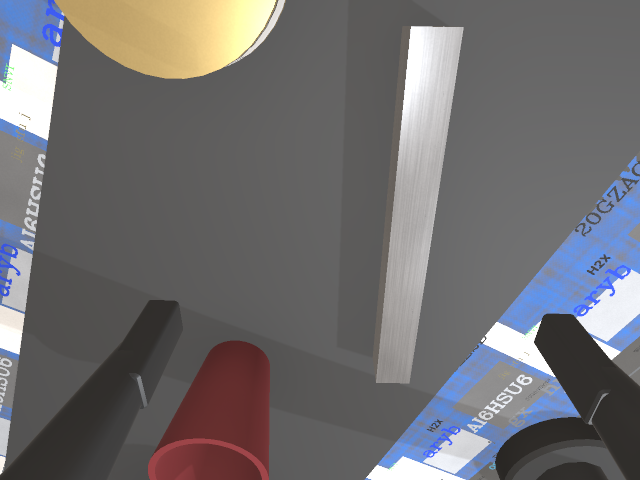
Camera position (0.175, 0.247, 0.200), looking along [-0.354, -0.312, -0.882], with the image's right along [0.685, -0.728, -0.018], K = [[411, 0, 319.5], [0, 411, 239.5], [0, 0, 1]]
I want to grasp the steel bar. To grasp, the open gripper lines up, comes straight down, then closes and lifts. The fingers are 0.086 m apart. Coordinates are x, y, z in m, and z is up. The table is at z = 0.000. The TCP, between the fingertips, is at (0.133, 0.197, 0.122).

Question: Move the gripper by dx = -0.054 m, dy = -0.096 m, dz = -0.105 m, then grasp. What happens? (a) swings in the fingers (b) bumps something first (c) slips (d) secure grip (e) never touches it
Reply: a

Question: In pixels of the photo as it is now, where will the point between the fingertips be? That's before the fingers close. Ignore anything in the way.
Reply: (396, 348)

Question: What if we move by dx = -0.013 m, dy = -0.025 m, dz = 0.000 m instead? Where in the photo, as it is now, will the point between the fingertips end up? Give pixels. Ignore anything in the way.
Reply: (389, 399)

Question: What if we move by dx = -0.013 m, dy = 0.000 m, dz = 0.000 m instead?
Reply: (323, 350)

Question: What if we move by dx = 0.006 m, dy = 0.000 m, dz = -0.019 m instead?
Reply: (370, 264)

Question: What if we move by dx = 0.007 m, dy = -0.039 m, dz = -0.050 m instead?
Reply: (438, 282)

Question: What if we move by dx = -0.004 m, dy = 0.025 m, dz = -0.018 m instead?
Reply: (277, 234)

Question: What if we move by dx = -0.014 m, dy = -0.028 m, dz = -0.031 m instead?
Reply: (379, 330)

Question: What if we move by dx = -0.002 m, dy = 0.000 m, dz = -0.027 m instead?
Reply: (348, 268)

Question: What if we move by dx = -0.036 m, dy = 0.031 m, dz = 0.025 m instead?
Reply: (123, 424)
